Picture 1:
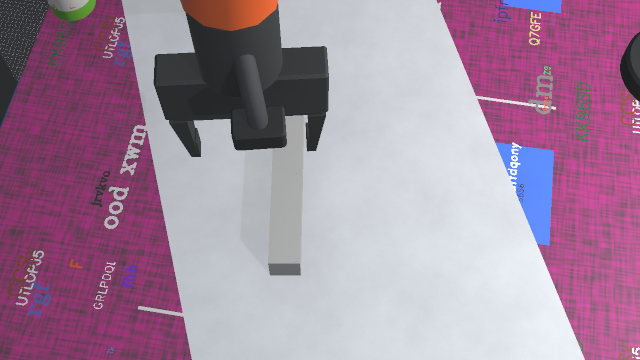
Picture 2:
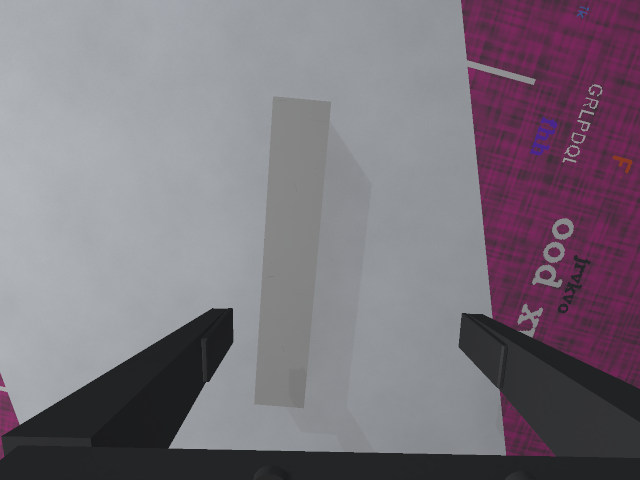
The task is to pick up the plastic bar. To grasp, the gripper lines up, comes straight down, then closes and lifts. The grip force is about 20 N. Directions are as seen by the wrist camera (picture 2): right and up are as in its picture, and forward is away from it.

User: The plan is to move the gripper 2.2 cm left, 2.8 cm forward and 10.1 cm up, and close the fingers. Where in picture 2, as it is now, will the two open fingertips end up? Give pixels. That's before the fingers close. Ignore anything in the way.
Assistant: (205, 98) and (385, 102)

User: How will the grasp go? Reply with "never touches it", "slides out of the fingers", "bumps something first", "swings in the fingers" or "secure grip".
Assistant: secure grip

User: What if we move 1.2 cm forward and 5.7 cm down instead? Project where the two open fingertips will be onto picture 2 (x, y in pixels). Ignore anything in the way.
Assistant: (242, 450) and (445, 454)

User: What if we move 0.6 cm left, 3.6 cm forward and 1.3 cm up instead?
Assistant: (243, 279) and (412, 282)
